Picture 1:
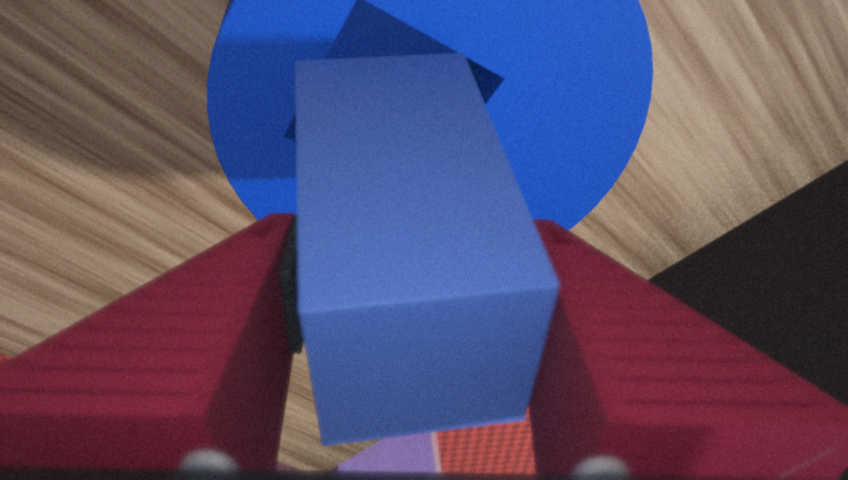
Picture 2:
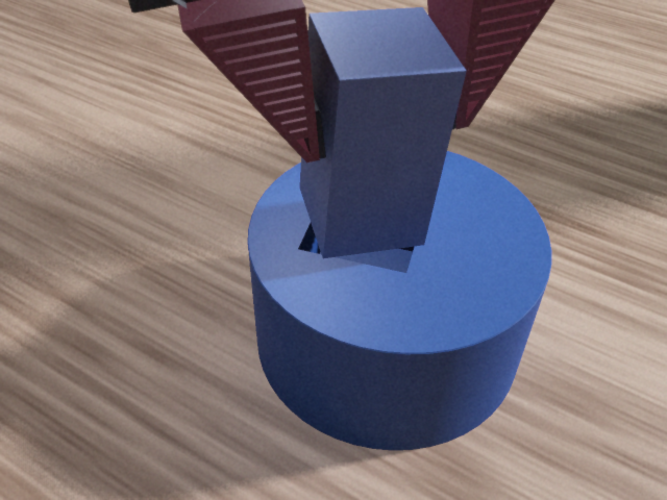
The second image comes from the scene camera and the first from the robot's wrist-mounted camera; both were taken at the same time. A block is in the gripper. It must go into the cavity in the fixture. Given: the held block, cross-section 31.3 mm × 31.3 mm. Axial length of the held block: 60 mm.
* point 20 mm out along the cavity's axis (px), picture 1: (399, 163)

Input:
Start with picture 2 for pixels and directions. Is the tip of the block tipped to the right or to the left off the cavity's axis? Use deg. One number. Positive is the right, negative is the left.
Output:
-3

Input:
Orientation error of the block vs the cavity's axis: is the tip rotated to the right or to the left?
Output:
left
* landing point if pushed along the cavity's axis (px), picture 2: (359, 228)
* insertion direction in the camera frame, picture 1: [-0.11, -0.67, 0.74]
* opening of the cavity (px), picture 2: (365, 224)
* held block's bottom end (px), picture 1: (382, 127)

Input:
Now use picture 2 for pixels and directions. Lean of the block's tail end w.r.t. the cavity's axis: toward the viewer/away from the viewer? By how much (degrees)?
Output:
toward, 1°

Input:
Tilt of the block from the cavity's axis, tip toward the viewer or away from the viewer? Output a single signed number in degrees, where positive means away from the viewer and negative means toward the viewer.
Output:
1
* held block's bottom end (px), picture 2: (360, 215)

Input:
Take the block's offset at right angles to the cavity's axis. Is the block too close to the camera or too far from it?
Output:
Too close

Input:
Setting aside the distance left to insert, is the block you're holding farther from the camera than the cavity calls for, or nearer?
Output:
Nearer
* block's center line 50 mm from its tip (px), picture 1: (418, 318)
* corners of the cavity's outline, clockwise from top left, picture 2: (329, 181), (427, 201), (406, 273), (297, 249)

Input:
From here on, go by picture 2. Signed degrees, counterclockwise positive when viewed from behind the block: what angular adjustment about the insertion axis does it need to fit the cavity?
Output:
-31

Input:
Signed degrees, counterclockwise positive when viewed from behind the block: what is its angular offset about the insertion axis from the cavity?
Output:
+31
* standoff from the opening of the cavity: 5.4 mm
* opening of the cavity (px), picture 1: (392, 107)

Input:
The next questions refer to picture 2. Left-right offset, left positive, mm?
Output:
1.8 mm

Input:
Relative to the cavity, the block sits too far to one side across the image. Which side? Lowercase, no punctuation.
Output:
left
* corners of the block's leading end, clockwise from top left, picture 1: (295, 60), (463, 52), (453, 182), (311, 193)
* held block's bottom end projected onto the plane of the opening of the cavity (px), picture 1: (381, 114)
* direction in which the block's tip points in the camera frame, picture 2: [-0.08, 0.69, 0.72]
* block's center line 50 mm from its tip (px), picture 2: (379, 75)
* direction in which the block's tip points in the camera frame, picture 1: [-0.16, -0.69, 0.71]

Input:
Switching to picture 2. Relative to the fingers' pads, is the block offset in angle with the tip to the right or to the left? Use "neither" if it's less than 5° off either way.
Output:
left

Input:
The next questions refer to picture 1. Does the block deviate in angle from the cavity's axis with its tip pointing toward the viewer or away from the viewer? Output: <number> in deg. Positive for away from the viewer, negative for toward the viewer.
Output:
-2

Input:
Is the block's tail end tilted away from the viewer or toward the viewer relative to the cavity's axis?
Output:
away
